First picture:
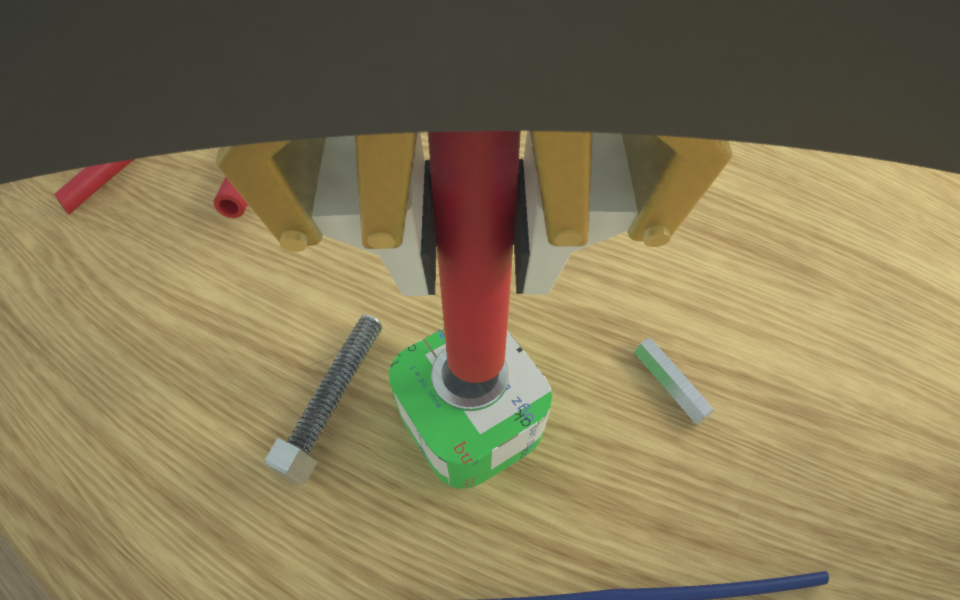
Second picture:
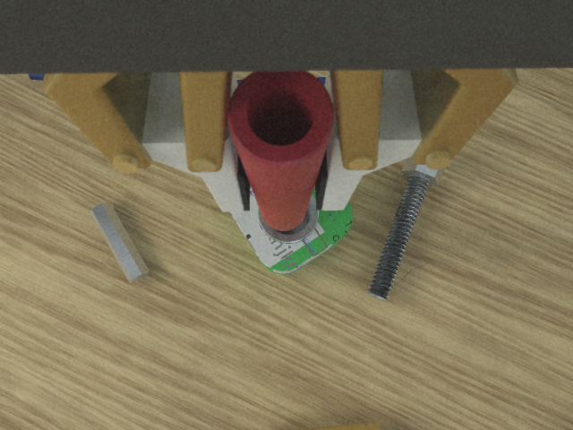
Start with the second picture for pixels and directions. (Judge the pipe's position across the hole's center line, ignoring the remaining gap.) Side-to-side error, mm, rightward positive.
-1.9 mm
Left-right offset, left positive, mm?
1.9 mm
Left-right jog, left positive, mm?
-1.9 mm
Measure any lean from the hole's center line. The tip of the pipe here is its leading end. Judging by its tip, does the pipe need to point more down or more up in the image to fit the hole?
down
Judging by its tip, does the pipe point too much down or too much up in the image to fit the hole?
up
